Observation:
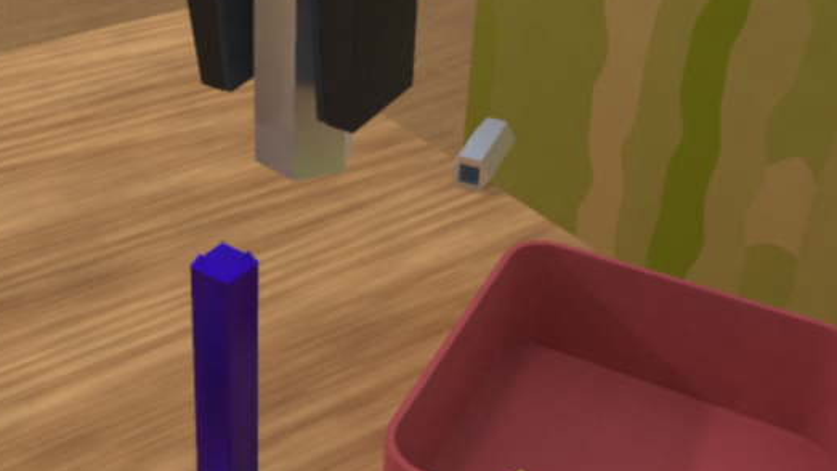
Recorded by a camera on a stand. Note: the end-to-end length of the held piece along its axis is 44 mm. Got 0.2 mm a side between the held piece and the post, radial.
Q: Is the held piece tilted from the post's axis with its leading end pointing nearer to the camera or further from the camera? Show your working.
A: If it were straight, the held piece would be seen about 60° from end-on
It's seen about 56° from end-on
Its top leans 60 - 56 = 4° nearer to the camera, so its leading end points further from the camera
So: further
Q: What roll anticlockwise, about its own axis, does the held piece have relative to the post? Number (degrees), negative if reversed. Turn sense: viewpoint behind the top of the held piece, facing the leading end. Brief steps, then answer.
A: Across its leading end, its midline runs from (260, 148) to (347, 160)
Matched to the post, that would run from (268, 139) to (340, 169)
So it's rolled about 24° anticlockwise
So: 24
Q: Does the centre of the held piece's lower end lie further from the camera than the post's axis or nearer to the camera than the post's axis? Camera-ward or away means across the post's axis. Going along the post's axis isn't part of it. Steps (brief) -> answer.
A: Leading end at (303, 153), post at (224, 254)
Gap along the axis ≈ 9.0 mm
Pushed straight on, it lands at (303, 192)
Its miss has a component of 62.7 px further from the camera
Scale that way ≈ 2.86 px/mm
Offset = 62.7 / 2.86 = 21.9 mm
So: further
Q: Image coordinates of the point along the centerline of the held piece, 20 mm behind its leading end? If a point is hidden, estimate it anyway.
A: (306, 66)
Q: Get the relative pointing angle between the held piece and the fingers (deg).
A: 4°
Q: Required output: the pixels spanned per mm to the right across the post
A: 5.4
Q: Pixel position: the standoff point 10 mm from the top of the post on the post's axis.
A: (223, 208)
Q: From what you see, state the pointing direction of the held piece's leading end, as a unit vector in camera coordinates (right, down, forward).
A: [0.01, 0.86, 0.50]
